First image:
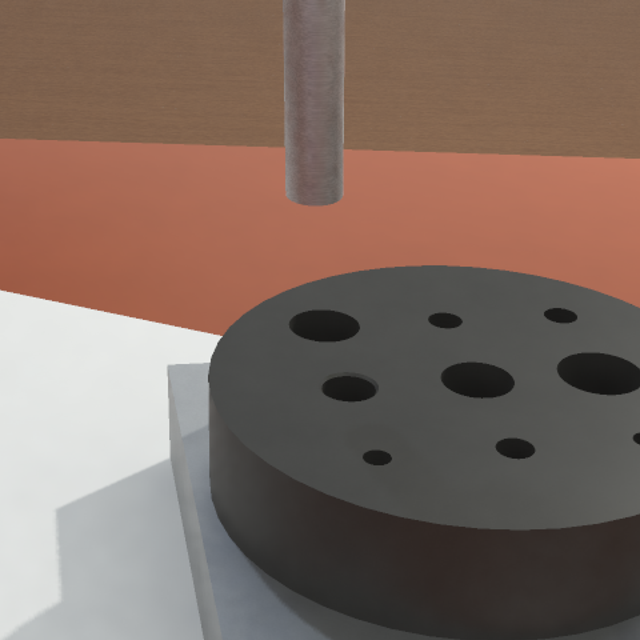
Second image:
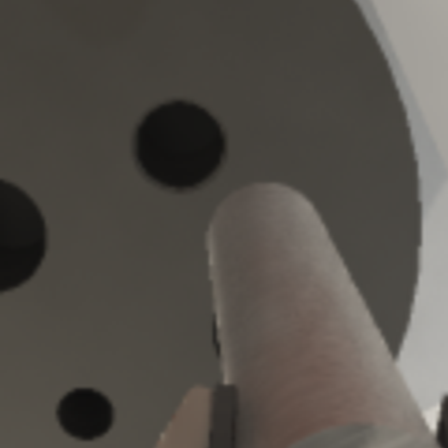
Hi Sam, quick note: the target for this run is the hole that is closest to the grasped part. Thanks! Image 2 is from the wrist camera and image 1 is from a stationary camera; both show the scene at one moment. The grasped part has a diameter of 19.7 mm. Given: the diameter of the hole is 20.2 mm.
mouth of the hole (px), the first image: [348, 386]
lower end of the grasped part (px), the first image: [314, 194]
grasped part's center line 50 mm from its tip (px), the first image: [314, 49]
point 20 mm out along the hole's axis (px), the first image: [351, 338]
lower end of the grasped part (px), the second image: [265, 239]
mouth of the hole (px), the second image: [179, 145]
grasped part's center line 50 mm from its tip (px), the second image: [294, 332]
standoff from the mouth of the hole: 72.5 mm
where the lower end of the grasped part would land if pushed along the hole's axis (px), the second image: [248, 149]
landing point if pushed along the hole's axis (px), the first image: [308, 379]
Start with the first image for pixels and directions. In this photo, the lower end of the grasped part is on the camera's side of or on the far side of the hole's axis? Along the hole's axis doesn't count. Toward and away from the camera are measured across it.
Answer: far side
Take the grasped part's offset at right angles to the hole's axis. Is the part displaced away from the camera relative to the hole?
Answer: Yes
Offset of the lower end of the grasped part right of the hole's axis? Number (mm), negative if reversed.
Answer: -14.9
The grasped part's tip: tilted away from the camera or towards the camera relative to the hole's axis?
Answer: away
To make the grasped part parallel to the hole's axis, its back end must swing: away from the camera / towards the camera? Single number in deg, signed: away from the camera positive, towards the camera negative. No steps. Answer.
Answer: +1.9
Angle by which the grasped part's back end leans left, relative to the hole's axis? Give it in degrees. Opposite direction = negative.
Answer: +1.7
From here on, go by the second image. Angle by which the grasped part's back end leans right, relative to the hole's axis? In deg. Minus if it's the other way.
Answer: +1.2
